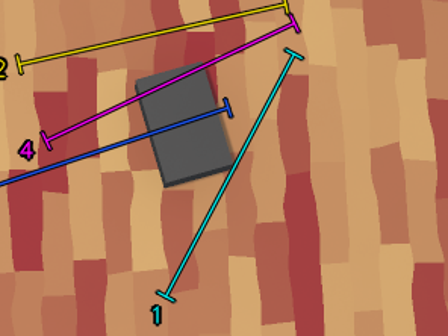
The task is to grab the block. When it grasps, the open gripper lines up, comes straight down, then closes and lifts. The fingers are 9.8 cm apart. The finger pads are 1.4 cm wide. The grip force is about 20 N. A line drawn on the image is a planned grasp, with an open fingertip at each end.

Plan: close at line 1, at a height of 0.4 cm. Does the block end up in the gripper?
No
